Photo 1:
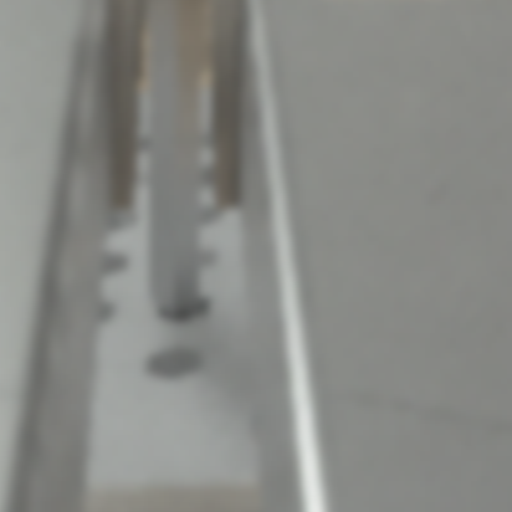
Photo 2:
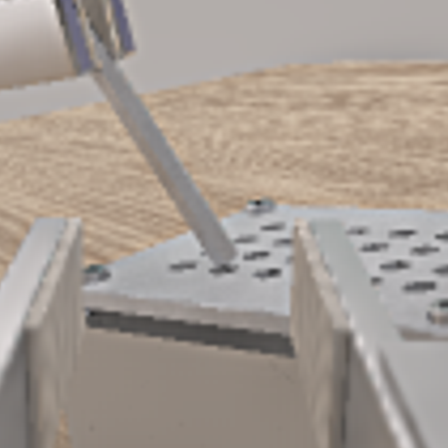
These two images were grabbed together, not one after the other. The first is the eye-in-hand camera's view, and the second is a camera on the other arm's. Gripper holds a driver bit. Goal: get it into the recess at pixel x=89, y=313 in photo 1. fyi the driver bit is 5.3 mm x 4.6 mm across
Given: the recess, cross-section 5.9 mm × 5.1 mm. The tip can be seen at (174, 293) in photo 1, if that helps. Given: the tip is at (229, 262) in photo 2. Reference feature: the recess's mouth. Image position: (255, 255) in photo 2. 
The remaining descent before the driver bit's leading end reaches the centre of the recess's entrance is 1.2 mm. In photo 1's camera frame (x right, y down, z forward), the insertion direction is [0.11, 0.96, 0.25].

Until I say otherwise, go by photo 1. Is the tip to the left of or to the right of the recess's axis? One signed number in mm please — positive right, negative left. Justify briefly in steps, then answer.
Tip at (174, 293), recess at (89, 313)
Gap along the axis ≈ 1.2 mm
Pushed straight in, it lands at (175, 304)
Its miss has a component of 86.7 px right
Scale that way ≈ 10.5 px/mm
Offset = 86.7 / 10.5 = 8.3 mm
Answer: 8.3

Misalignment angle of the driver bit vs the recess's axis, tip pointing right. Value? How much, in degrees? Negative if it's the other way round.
-4

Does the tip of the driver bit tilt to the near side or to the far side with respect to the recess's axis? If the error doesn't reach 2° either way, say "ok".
far side

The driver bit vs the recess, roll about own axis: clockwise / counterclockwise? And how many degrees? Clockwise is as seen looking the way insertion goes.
Hard to tell from this view: somewhere between 27° clockwise and 12° counterclockwise. I'd look again from closer, or from another side.

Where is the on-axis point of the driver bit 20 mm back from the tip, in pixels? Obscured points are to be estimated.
(175, 155)

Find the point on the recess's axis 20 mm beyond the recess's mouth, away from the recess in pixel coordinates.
(63, 118)

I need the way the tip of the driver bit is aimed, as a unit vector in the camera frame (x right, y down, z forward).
[-0.01, 0.76, 0.65]

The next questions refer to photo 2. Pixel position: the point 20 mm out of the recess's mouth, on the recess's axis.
(240, 147)

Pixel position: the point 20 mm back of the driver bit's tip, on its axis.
(167, 167)

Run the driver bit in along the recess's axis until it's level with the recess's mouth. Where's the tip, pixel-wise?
(230, 268)
